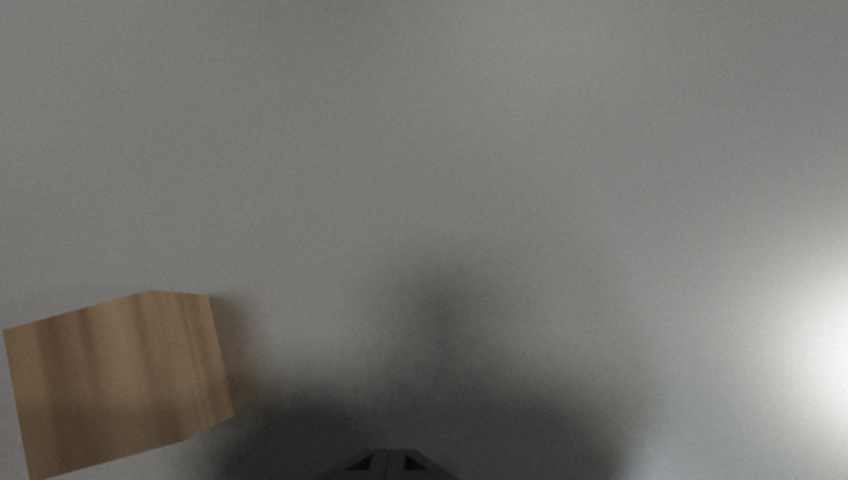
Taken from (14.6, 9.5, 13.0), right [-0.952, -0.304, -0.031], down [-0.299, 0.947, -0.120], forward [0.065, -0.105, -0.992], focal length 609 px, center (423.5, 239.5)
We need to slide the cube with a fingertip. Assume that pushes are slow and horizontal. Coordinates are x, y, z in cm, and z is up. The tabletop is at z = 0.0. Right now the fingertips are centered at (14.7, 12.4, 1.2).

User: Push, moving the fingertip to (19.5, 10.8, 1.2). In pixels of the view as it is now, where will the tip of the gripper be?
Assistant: (180, 302)

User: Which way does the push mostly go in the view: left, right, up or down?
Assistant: left

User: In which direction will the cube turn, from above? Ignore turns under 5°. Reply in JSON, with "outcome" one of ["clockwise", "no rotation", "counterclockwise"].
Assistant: {"outcome": "counterclockwise"}

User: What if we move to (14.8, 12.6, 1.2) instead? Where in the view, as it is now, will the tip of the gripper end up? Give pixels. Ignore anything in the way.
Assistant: (382, 471)
